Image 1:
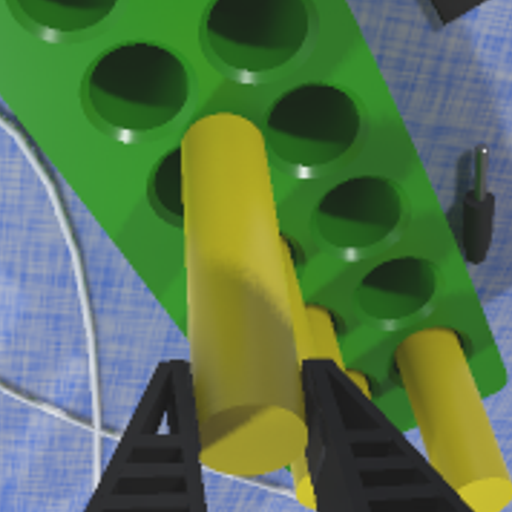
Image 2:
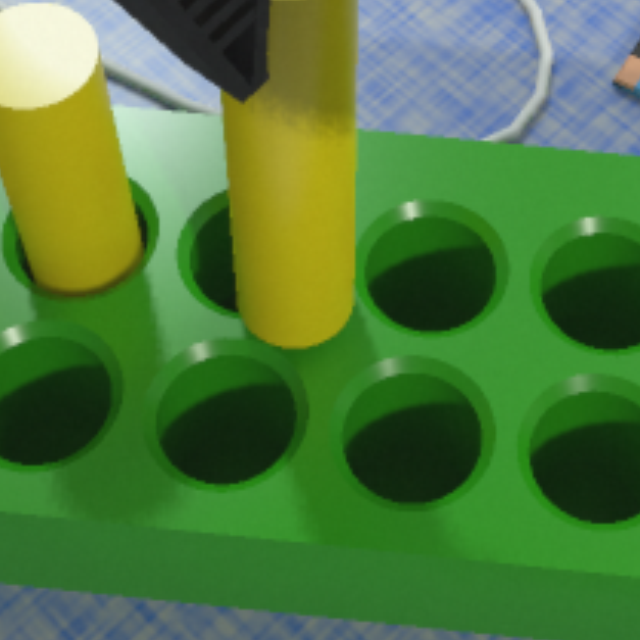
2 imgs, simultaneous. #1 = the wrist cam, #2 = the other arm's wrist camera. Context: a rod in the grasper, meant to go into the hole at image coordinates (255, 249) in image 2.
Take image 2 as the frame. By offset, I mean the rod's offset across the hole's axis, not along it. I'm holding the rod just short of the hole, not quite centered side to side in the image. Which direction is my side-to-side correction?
Leftward.
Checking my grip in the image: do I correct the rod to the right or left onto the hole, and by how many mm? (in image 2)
Left, 5.8 mm
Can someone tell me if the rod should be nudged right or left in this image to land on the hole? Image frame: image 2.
It should be nudged left.
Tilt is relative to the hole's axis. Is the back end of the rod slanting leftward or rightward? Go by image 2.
It slants rightward.
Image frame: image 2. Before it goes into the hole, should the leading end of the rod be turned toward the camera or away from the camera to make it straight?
away
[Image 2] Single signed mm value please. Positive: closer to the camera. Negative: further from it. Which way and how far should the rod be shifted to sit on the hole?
-10.8
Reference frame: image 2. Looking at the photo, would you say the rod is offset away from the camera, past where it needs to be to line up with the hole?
No
